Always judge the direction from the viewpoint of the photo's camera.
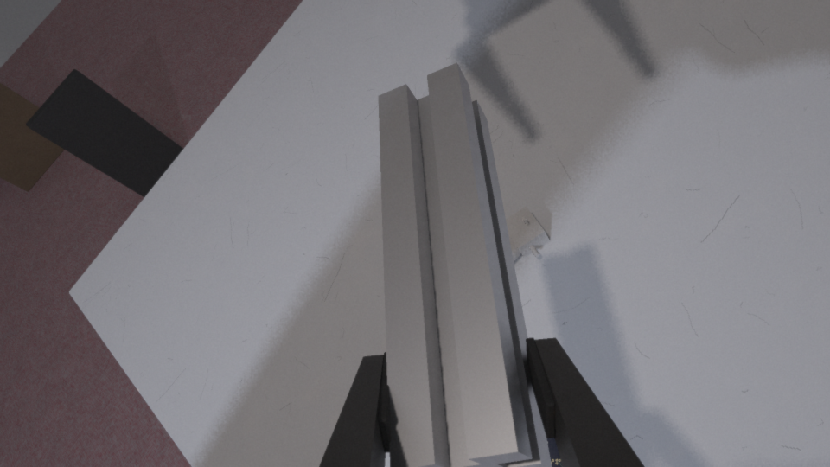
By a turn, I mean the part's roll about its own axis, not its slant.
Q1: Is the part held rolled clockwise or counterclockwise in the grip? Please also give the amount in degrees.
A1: 20° counterclockwise
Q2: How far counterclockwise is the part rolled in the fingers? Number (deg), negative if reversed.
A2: +20
